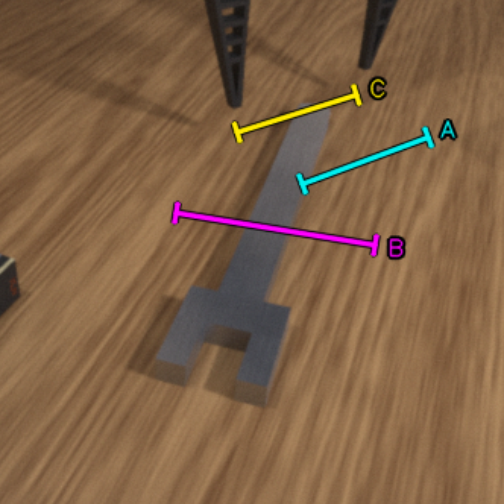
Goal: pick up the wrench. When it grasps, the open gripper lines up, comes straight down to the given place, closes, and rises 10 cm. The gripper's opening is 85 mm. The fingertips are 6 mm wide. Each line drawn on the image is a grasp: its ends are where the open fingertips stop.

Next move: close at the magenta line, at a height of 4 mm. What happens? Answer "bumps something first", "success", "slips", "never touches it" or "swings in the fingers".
success
